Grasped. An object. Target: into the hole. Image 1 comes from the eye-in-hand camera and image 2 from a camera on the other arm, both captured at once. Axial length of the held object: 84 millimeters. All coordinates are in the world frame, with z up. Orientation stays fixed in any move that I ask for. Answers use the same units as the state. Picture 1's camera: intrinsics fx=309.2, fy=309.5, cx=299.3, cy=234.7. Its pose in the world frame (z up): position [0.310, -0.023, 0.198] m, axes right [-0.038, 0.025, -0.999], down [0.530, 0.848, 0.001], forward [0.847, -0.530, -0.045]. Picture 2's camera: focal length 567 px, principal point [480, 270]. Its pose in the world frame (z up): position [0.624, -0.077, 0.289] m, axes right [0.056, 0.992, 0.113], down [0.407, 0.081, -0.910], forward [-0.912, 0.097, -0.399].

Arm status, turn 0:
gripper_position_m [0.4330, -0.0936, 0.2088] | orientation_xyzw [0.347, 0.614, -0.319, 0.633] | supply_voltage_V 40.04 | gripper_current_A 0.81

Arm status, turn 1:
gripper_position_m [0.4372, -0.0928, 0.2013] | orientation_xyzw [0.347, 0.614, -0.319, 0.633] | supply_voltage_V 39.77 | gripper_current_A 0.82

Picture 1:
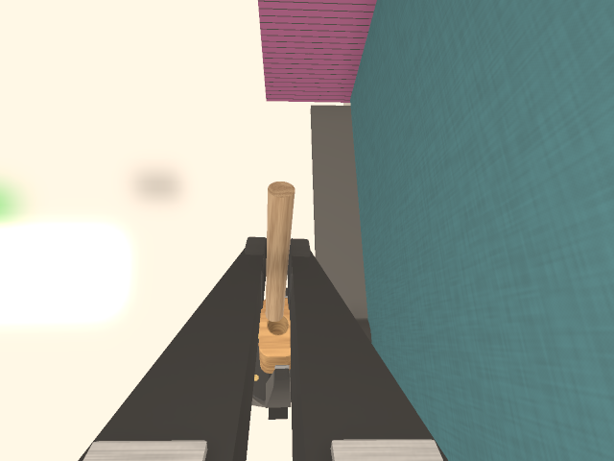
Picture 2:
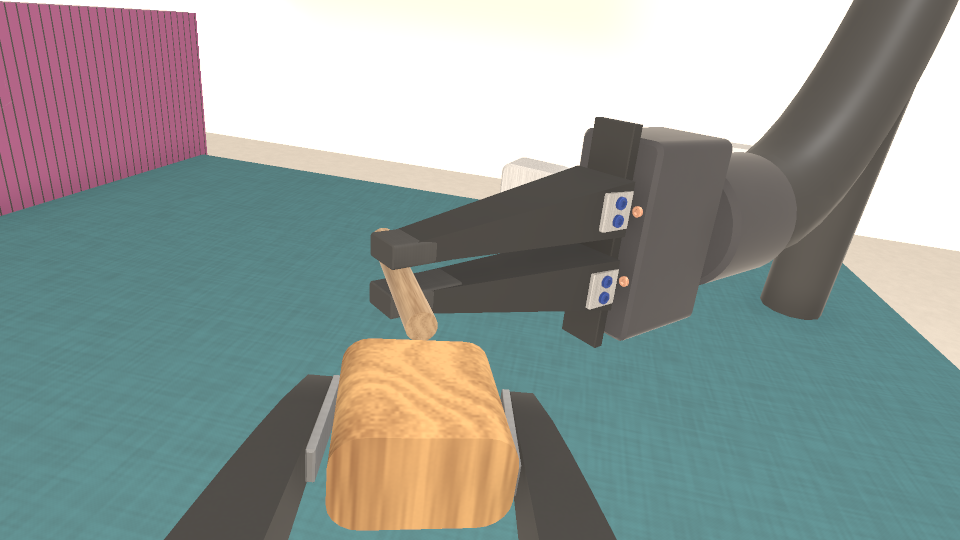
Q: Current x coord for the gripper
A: 0.4372 m
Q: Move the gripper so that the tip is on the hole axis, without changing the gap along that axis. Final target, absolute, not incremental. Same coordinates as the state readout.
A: [0.4376, -0.0961, 0.1987]
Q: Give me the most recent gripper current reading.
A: 0.82 A
